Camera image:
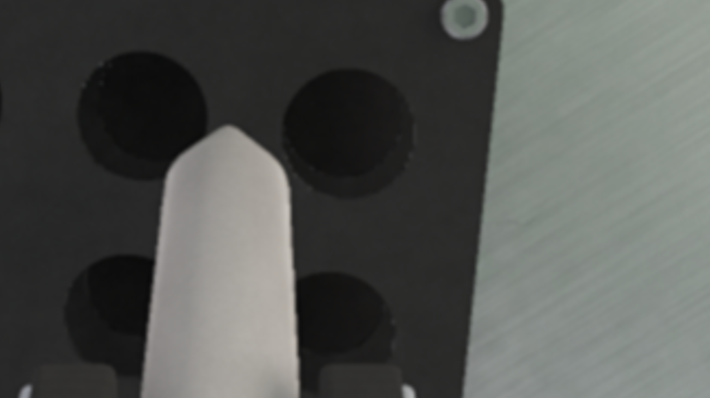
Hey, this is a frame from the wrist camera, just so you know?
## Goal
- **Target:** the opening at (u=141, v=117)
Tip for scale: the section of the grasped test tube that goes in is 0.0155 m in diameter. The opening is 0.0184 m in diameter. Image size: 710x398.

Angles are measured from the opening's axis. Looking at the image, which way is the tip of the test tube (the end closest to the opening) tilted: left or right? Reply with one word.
left
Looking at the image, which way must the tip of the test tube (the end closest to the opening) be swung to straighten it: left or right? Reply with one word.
right
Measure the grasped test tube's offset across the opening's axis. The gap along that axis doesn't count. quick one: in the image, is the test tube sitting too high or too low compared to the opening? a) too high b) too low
b
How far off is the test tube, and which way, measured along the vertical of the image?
2.4 mm toward the bottom
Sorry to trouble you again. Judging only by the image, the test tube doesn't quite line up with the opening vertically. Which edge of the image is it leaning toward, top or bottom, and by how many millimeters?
Bottom, 2.4 mm
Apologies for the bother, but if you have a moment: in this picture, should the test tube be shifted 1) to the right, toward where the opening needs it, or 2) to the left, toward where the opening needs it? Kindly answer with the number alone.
2
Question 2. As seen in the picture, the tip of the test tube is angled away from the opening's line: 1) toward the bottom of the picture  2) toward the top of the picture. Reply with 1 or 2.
2
